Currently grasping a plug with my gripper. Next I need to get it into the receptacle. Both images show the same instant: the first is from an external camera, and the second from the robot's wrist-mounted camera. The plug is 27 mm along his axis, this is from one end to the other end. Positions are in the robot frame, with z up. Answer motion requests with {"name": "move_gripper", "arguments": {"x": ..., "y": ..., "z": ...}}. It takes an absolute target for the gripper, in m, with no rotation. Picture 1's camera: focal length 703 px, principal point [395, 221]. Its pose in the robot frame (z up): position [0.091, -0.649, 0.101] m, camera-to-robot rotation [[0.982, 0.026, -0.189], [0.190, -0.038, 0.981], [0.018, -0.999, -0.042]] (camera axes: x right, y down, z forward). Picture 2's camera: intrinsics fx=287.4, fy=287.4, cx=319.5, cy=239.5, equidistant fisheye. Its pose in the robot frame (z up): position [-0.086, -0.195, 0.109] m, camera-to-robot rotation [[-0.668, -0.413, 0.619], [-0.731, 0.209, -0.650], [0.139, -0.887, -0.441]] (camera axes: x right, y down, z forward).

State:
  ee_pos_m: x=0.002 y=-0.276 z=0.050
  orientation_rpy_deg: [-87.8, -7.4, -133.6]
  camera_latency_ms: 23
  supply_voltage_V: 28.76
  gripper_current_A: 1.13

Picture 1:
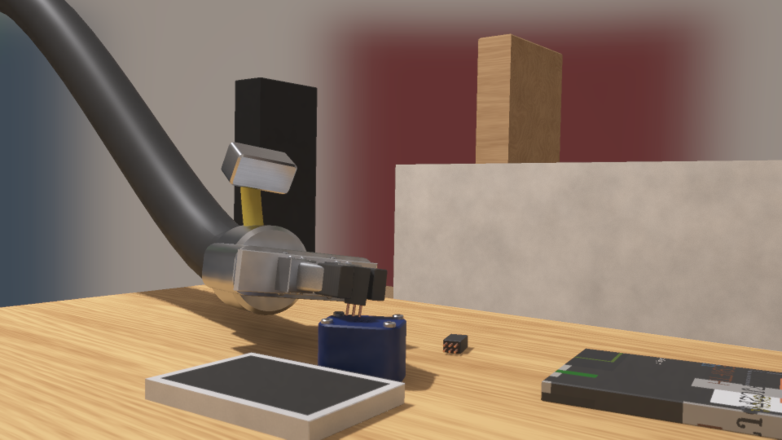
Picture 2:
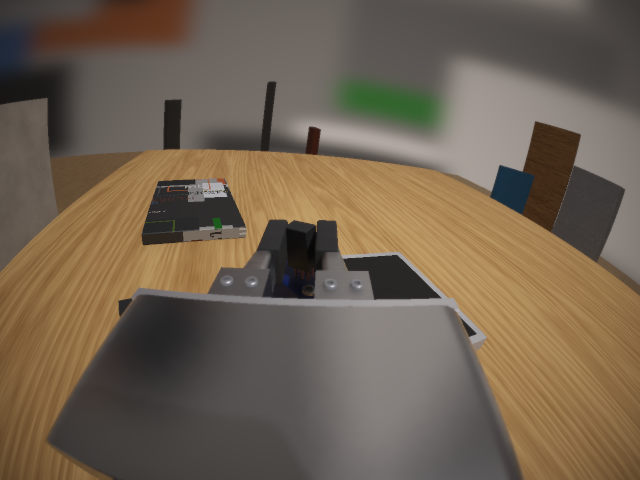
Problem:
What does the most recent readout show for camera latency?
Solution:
23 ms
